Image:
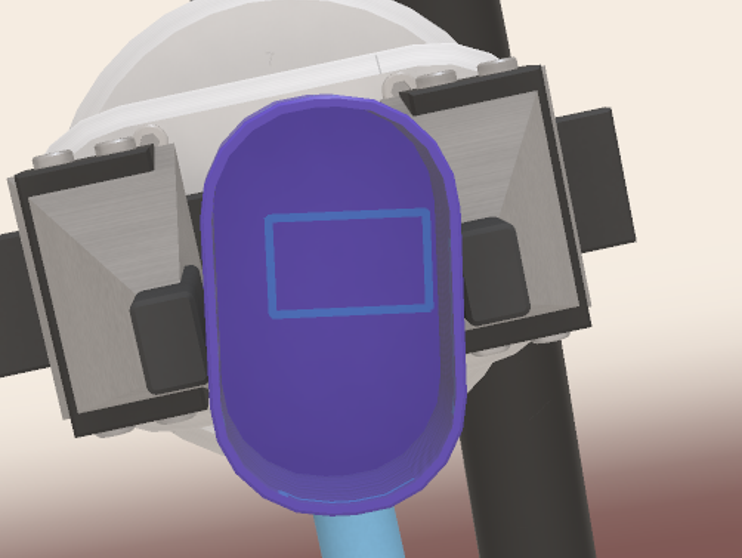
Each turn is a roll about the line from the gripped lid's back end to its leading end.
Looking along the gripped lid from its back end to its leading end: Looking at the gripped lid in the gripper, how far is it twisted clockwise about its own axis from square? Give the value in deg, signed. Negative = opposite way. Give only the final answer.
-10
